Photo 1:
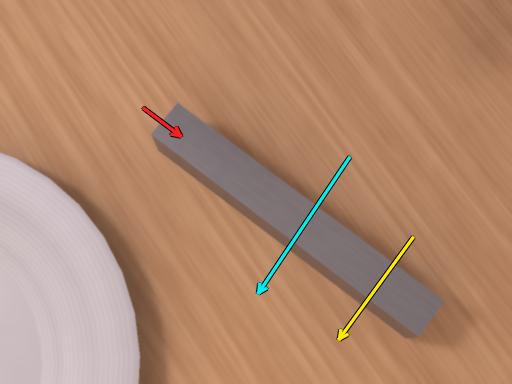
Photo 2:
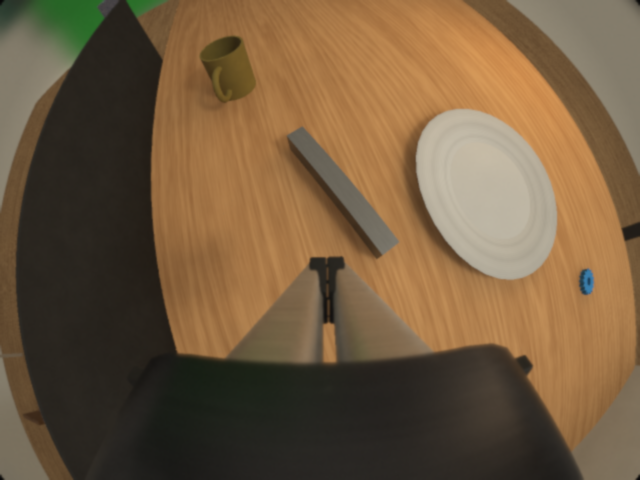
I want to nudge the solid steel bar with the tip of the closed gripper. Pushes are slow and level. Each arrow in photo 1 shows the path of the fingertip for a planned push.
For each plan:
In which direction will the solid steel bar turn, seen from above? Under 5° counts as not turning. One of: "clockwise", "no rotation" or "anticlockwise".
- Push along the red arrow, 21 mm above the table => no rotation
